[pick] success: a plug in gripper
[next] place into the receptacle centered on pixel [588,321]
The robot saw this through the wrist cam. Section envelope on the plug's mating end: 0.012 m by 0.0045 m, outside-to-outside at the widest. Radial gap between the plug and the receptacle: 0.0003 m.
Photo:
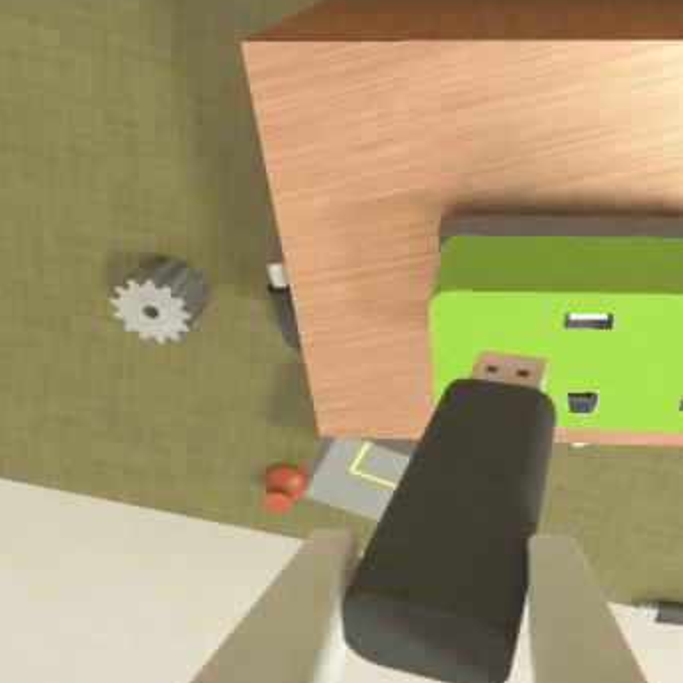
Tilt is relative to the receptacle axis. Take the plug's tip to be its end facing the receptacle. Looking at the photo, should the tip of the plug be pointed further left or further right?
It should be pointed further left.

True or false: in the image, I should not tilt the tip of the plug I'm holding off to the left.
False

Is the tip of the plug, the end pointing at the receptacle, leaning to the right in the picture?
Yes

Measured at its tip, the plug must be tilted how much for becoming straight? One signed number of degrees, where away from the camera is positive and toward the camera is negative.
-12°

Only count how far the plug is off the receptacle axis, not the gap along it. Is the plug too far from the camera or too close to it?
Too close to the camera, by 25.9 mm.

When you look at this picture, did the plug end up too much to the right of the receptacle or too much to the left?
left
